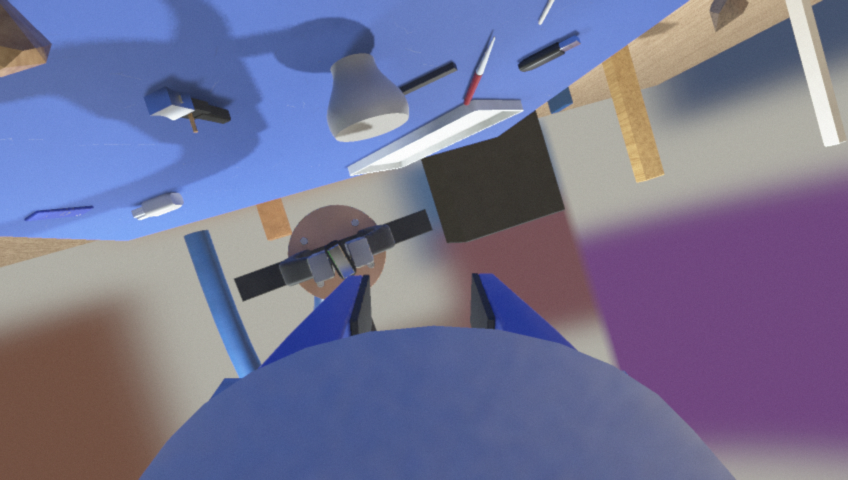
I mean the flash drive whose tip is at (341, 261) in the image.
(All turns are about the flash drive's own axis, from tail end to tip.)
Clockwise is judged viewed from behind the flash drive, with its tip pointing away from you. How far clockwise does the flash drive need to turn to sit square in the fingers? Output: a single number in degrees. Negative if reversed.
-10
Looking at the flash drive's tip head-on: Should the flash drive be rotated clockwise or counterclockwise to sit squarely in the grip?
clockwise
